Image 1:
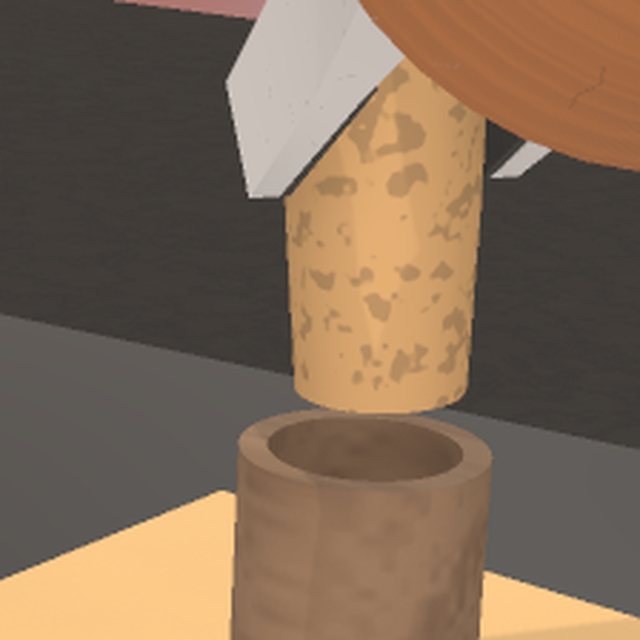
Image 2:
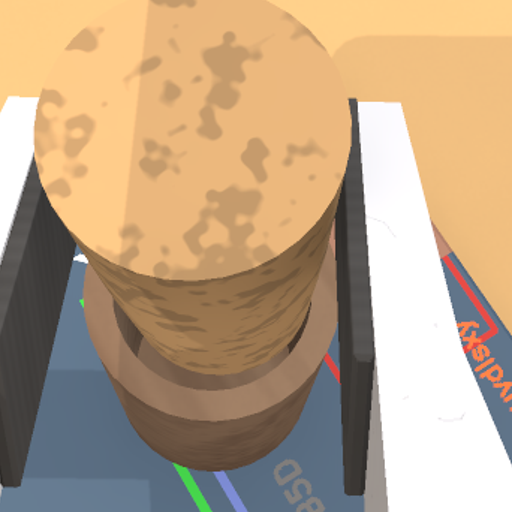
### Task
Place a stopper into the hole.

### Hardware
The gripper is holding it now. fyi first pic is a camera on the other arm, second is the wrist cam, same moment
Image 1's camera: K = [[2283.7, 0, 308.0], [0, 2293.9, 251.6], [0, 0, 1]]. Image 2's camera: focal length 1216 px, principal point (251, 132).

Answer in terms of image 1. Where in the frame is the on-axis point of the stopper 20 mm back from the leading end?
(382, 214)

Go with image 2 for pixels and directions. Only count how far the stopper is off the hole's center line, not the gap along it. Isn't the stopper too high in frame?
No

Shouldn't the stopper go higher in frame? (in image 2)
Yes

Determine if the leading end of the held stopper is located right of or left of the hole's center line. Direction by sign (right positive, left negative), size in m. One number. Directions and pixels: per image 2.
0.001

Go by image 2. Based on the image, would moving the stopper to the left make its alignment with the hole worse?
No

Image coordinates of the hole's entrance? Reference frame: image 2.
(212, 290)

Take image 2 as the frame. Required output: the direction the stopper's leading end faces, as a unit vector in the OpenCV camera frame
[0.02, 0.37, 0.93]

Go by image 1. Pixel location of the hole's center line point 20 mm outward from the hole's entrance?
(375, 279)

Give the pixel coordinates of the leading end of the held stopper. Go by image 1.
(380, 386)

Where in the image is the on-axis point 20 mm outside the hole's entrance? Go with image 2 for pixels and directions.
(211, 240)

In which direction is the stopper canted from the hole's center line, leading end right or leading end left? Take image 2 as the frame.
right

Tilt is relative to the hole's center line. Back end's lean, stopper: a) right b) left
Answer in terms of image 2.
b

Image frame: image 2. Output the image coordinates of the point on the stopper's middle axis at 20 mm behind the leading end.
(210, 227)

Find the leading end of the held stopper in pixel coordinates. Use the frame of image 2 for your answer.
(220, 283)

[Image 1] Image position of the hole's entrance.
(365, 448)

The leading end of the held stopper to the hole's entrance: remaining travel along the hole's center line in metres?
0.008 m

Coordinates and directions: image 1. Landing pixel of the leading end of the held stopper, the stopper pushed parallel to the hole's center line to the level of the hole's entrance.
(376, 450)

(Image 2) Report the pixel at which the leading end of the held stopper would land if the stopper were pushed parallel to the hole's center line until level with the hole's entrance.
(220, 300)

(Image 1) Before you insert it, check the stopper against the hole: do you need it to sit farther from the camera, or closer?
Farther
